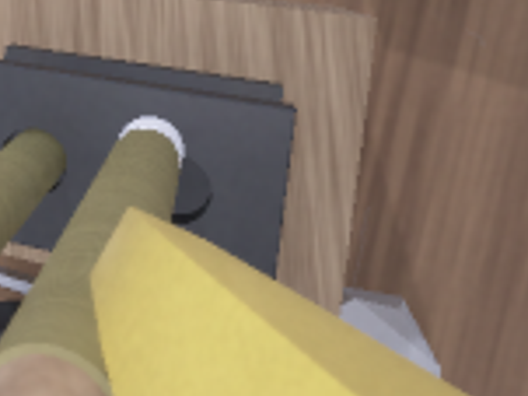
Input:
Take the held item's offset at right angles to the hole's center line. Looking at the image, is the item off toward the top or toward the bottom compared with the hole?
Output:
It's off toward the top of the image.
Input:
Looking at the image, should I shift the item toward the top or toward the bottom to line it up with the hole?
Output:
Shift it toward the bottom of the image.
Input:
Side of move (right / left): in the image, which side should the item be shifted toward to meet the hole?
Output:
Right
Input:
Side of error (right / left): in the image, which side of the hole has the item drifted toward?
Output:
Left
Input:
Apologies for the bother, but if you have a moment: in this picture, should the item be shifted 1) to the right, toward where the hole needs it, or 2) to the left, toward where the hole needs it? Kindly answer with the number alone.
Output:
1
